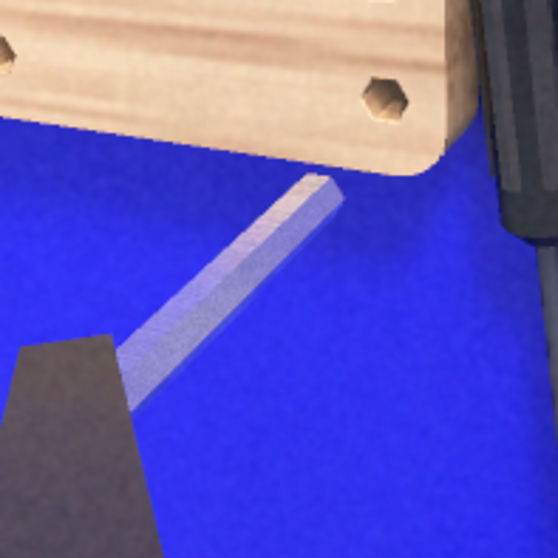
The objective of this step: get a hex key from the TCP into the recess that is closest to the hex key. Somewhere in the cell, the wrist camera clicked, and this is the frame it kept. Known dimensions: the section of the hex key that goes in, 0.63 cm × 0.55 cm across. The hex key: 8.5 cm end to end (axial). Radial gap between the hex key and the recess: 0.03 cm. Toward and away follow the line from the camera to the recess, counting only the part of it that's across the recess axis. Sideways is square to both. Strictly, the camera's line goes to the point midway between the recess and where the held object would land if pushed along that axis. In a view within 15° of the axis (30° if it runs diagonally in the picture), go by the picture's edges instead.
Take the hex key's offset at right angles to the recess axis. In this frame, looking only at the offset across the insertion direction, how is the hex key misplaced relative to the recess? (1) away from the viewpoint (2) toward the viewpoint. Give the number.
2

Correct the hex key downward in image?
No

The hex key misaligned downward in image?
Yes

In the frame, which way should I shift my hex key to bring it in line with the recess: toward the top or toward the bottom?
top
